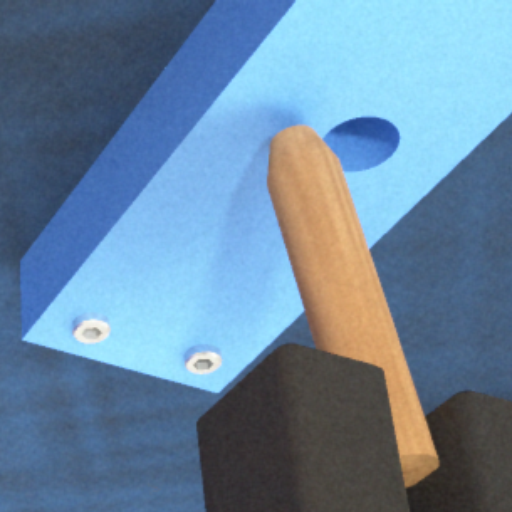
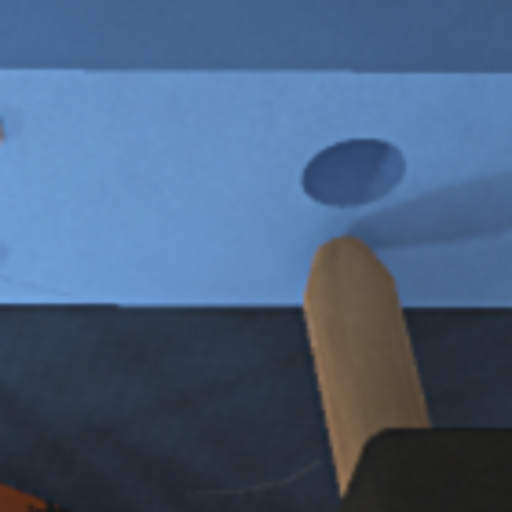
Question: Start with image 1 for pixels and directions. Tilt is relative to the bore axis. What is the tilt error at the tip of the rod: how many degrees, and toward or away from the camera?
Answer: 7.0° toward the camera
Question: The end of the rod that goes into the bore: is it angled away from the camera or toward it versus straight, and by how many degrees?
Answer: Toward the camera, 7.0°
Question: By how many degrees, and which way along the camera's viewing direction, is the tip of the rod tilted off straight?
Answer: 7.0° toward the camera
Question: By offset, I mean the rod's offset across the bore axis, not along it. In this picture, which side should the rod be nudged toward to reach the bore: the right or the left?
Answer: It should be nudged toward the right.
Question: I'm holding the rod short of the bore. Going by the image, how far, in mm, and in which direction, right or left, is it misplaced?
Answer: 5.6 mm, left
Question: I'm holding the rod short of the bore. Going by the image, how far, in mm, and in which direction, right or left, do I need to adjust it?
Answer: 5.6 mm, right
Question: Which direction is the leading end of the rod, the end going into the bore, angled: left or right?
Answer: left
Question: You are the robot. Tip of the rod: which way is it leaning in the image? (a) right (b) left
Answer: b
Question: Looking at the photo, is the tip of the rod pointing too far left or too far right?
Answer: It's pointing too far left.
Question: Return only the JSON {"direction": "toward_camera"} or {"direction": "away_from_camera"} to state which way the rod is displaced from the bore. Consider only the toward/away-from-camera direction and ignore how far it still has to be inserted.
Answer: {"direction": "toward_camera"}
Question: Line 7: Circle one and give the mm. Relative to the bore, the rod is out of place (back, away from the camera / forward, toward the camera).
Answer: Forward, toward the camera, 4.4 mm
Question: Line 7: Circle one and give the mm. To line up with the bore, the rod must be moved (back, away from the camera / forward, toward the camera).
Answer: Back, away from the camera, 4.4 mm
